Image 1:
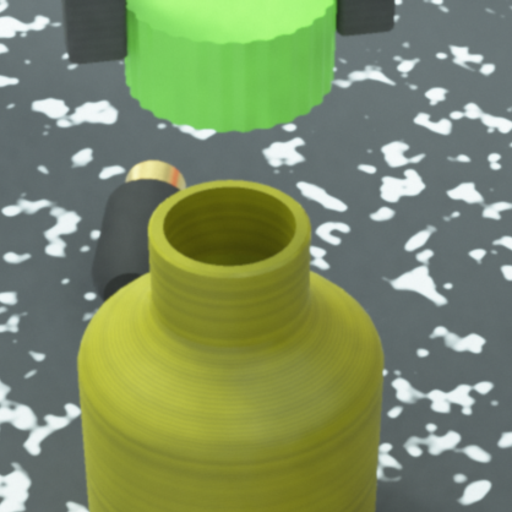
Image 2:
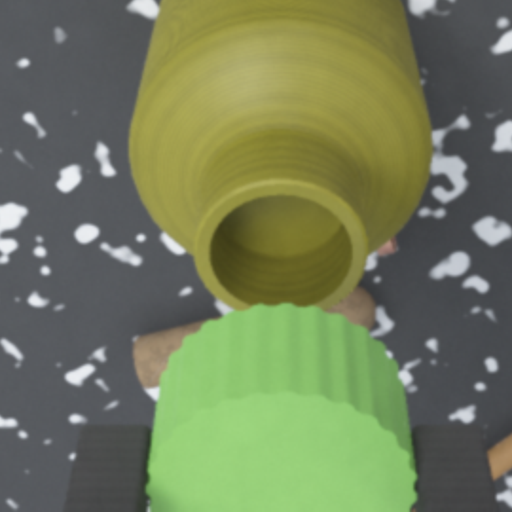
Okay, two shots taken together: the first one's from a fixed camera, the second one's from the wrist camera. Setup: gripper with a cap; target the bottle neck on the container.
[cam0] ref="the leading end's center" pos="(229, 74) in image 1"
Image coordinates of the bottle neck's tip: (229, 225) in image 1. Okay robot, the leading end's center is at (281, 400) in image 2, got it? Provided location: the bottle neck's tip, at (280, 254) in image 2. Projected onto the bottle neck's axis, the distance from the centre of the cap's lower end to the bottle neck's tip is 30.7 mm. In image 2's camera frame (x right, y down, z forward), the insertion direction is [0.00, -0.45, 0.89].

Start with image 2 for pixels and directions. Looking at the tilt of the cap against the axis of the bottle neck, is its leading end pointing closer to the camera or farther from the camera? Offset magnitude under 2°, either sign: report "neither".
neither
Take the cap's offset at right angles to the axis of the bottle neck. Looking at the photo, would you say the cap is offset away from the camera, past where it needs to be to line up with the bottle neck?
Yes
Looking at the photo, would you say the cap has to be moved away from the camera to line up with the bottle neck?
No
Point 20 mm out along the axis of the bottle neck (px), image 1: (228, 127)
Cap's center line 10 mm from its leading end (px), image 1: (229, 19)
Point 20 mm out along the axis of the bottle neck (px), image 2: (280, 340)
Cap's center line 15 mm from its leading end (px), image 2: (281, 489)
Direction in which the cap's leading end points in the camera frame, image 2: [0.00, -0.45, 0.89]
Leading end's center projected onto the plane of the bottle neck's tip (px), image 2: (281, 259)
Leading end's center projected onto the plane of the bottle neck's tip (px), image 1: (231, 228)
